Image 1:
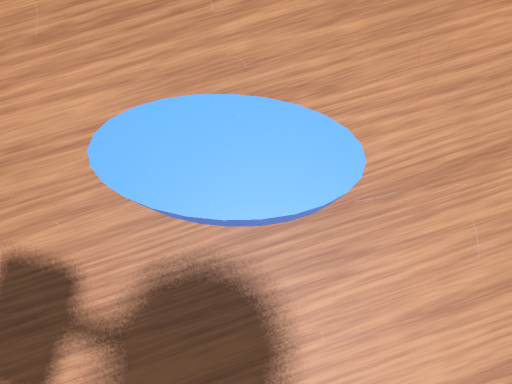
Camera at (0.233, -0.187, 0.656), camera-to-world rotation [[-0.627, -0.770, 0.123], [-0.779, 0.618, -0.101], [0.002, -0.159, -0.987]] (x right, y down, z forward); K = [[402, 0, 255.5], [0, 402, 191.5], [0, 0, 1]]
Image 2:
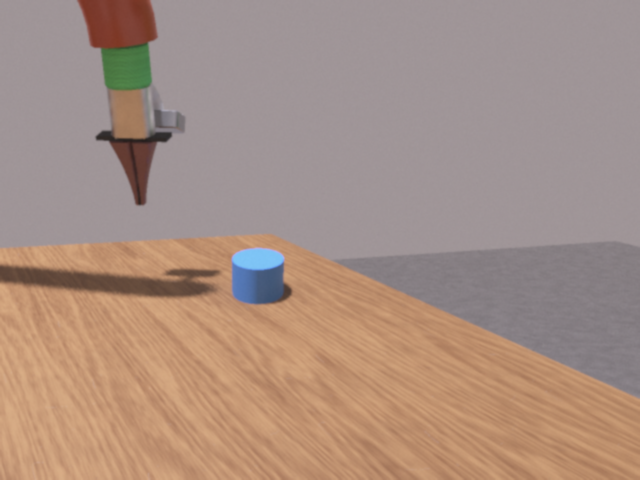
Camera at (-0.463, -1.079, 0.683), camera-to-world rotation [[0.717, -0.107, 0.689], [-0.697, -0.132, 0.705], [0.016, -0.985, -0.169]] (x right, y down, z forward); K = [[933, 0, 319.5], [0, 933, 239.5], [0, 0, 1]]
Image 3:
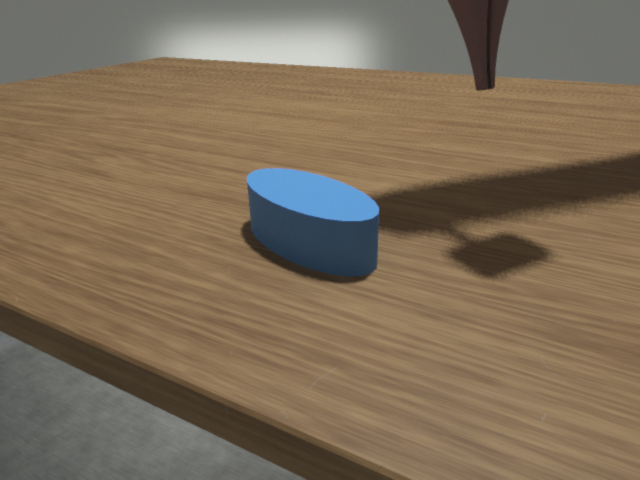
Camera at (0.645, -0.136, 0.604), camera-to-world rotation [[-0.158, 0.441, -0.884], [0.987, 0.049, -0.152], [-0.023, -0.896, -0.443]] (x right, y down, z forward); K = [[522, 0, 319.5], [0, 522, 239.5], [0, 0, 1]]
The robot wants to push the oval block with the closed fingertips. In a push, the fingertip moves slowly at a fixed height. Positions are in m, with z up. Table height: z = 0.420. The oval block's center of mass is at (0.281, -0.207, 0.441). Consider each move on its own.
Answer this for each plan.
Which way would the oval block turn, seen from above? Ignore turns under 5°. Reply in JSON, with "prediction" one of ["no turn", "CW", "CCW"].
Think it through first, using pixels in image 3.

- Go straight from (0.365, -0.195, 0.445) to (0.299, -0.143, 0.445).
Center of mass: (308, 216)
Path: (304, 266) to (390, 225)
Looking along the push, its line passes 0.062 m right of the center of mass.
Pushing on the right turns it counterclockwise.
Answer: {"prediction": "CCW"}

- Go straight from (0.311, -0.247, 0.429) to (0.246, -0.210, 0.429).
Center of mass: (308, 216)
Path: (249, 245) to (313, 212)
Looking along the push, its line passes 0.019 m left of the center of mass.
Pushing on the left turns it clockwise.
Answer: {"prediction": "CW"}

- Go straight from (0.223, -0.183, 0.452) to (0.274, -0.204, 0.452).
Center of mass: (308, 216)
Path: (347, 178) to (314, 200)
Looking along the push, its line passes 0.001 m left of the center of mass.
That leaves almost no lever to turn it.
Answer: {"prediction": "no turn"}
